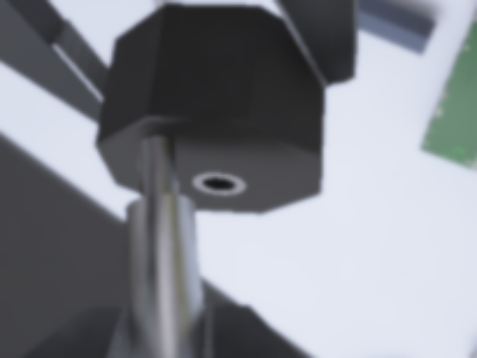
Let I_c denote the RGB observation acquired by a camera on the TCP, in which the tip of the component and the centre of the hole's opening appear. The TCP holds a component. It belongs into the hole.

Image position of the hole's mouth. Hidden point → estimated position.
(219, 184)
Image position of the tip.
(155, 139)
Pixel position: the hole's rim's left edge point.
(202, 181)
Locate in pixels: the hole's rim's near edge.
(220, 177)
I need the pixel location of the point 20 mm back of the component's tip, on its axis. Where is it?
(163, 268)
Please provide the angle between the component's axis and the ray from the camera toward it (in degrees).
63
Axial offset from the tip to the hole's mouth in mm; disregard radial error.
1 mm
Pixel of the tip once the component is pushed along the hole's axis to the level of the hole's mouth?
(156, 133)
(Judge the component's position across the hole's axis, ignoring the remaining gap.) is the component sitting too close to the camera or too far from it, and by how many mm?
too close to the camera, 16 mm
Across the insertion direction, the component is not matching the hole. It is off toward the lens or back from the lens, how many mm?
Toward the lens, 16 mm.
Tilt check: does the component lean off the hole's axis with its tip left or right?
Left
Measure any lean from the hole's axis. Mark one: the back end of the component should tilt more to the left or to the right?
left
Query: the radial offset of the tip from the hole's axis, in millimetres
20
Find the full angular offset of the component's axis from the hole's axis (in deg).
11
